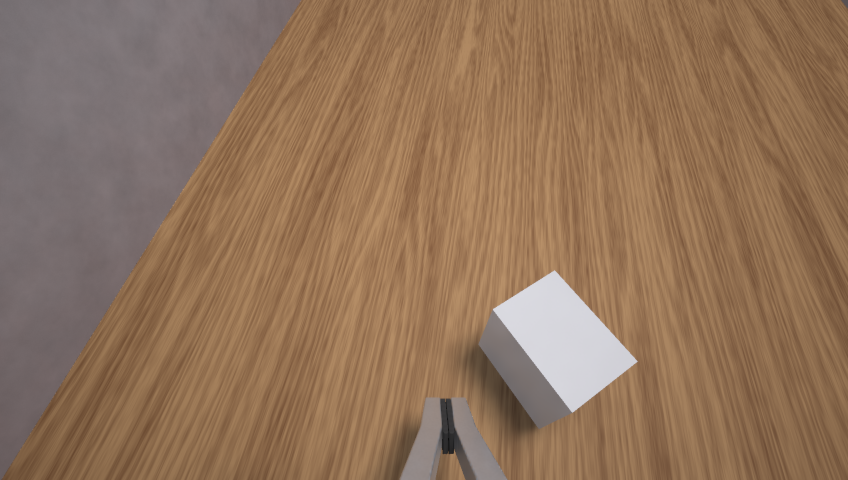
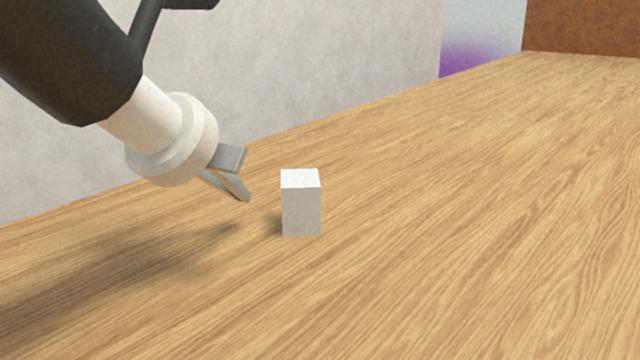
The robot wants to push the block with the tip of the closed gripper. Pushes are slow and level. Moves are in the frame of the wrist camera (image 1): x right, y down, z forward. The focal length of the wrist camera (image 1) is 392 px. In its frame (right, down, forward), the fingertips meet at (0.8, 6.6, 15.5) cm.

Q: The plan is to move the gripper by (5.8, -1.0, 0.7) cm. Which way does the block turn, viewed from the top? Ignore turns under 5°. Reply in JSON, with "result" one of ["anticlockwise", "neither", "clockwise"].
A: {"result": "anticlockwise"}

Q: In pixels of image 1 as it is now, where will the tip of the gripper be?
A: (584, 378)

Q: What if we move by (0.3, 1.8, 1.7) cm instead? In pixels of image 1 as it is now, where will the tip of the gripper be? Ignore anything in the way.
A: (450, 432)

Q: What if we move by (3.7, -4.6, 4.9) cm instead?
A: (511, 278)

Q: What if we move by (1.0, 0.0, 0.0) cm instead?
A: (471, 408)

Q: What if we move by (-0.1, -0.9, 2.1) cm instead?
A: (441, 368)
